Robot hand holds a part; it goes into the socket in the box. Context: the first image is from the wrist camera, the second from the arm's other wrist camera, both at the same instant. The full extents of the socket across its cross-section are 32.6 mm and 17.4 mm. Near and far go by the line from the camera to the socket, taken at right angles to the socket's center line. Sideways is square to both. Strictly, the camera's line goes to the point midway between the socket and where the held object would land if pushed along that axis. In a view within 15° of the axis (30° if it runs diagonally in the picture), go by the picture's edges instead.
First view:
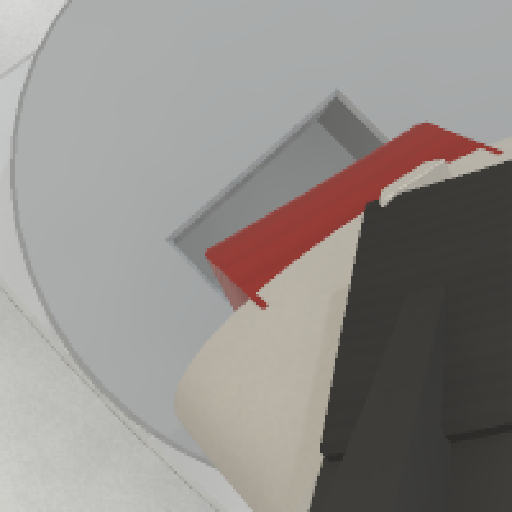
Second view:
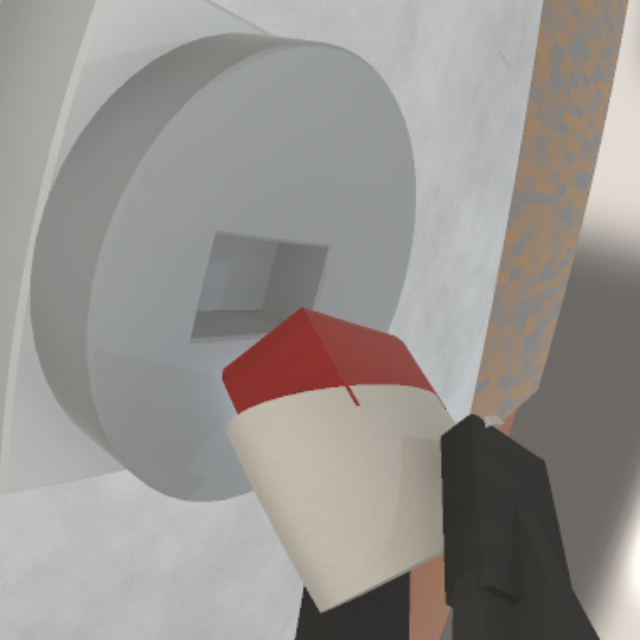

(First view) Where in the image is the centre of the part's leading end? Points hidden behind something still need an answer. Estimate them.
x=339, y=238

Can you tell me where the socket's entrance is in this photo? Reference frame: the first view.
x=302, y=210

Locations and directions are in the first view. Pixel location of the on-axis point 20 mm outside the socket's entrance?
x=337, y=176

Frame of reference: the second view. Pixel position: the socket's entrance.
x=269, y=289

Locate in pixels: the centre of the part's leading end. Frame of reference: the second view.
x=317, y=351

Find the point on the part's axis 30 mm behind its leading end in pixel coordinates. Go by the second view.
x=413, y=515

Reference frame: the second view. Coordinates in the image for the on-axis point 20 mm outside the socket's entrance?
x=362, y=328

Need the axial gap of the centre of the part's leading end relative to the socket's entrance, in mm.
15 mm

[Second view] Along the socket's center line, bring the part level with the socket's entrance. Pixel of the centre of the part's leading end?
x=247, y=319

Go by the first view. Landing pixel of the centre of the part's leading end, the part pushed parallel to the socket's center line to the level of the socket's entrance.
x=311, y=257

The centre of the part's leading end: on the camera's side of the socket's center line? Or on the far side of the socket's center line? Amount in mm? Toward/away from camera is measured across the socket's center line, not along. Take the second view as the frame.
Camera's side, 2 mm

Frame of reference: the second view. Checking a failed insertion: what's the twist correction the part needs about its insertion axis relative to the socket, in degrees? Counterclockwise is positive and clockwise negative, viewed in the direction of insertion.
11°

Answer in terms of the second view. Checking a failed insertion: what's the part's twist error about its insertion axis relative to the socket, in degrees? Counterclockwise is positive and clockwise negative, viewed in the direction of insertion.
-11°

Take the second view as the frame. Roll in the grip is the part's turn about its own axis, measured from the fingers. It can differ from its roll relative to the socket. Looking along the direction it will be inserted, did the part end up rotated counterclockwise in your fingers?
No

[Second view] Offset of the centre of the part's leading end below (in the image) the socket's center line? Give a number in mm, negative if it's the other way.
+6

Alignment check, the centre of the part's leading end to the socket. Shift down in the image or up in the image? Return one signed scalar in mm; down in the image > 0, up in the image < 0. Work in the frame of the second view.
-6

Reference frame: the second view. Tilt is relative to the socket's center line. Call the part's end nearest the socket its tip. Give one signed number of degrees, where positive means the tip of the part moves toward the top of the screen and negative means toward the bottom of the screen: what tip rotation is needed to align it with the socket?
-35

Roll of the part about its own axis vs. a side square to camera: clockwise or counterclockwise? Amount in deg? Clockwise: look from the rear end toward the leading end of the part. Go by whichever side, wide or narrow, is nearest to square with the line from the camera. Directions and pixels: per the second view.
Counterclockwise, 24°

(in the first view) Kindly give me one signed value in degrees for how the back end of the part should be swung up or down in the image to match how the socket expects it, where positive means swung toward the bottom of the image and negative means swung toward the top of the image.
-27°

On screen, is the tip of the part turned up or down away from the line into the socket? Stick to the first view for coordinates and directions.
up
